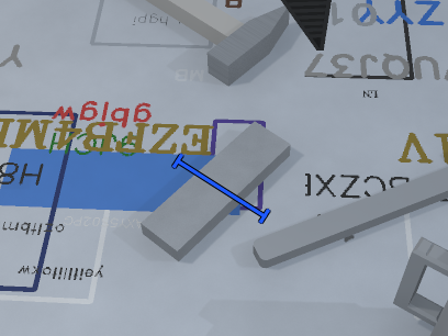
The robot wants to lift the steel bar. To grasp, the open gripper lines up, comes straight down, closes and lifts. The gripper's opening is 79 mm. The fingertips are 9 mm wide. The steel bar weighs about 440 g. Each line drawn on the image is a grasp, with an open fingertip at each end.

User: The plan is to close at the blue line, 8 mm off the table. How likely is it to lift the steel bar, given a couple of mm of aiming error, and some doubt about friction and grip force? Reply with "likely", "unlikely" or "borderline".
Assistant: likely
